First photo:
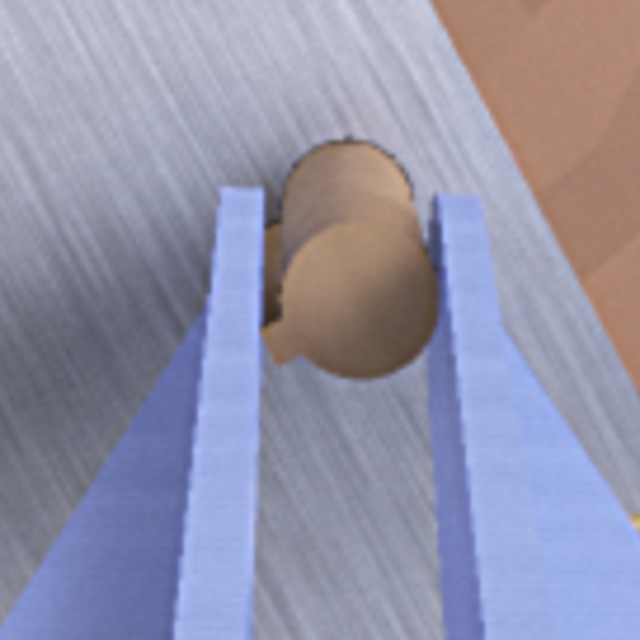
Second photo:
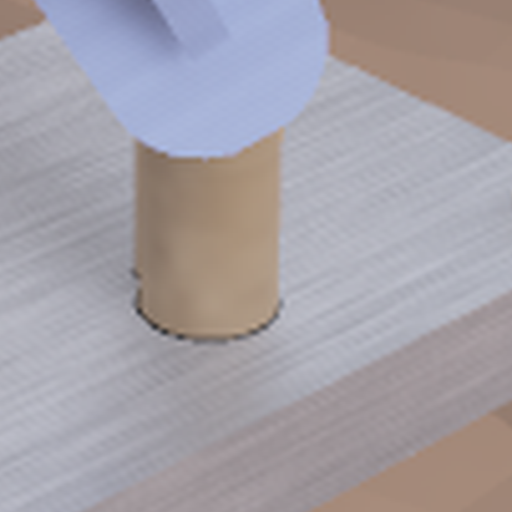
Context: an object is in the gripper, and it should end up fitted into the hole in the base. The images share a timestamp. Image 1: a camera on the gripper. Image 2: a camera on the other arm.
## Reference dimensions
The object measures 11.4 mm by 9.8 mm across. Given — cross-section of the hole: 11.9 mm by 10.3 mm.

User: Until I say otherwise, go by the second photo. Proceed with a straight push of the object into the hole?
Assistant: Yes. It's lined up and straight, so slide it straight in.
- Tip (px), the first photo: (347, 205)
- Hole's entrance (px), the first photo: (347, 205)
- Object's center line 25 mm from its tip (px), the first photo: (359, 291)
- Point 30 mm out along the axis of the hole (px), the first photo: (362, 312)
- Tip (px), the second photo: (208, 300)
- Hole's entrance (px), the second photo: (207, 302)
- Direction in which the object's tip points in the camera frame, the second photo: [0.00, 0.91, 0.41]
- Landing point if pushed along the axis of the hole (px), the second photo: (208, 302)
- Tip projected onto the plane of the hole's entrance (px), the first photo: (347, 204)
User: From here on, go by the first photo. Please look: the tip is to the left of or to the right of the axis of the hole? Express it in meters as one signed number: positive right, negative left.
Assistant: 0.0000
